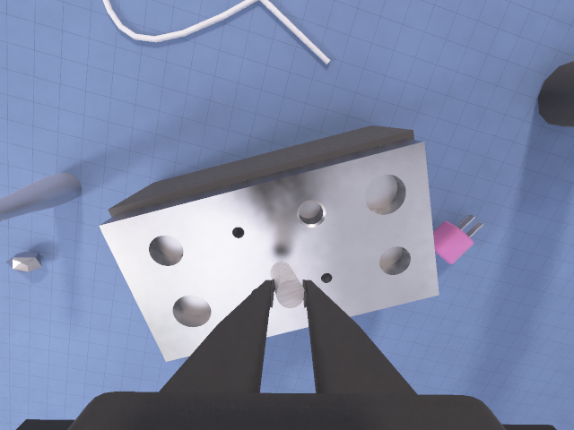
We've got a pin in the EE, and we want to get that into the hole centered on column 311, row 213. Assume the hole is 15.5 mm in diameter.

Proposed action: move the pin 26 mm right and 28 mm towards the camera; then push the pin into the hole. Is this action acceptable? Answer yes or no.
No. Tilt the pin's rear end 7° left and 15° away from the camera, pivoting on its leading end. Then make that move, and slide it straight in.

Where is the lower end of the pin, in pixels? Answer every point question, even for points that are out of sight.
(281, 272)

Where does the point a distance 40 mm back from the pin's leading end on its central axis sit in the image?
(289, 291)

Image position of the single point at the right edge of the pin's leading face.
(291, 269)

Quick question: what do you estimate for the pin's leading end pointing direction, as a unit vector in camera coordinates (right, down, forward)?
[-0.12, -0.04, 0.99]

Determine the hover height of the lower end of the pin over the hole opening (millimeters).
15 mm

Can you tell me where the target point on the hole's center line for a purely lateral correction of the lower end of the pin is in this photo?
(314, 221)

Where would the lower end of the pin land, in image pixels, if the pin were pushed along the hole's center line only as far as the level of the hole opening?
(280, 261)
